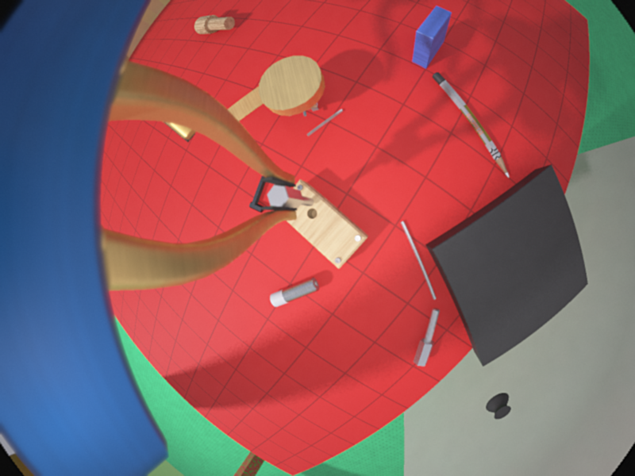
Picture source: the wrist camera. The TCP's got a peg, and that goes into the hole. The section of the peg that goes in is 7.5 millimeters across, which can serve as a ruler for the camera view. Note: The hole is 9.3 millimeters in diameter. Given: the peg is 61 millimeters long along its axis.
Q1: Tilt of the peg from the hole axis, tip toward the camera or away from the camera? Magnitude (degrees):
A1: Toward, 2 degrees
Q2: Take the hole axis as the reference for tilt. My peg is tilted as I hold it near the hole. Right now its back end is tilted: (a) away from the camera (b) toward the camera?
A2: a
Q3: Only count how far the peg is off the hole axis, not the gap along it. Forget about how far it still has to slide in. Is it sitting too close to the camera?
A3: No
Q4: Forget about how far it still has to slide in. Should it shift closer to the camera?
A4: Yes
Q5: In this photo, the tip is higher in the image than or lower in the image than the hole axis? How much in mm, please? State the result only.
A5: Higher, 10 mm
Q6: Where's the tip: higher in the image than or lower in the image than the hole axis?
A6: Higher
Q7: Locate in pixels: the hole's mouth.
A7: (312,213)
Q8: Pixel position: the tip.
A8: (310,202)
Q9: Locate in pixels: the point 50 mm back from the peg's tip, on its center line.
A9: (285,197)
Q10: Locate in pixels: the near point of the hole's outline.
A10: (317,214)
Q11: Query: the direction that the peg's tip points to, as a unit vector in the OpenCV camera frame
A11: [0.29, -0.08, 0.95]
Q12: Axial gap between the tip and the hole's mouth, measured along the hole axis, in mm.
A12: Can't tell exactly at this size: about 0 to 13 mm. A closer look would help.
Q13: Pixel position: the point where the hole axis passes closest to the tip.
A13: (311,213)
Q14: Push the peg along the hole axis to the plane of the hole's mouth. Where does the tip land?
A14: (311,202)
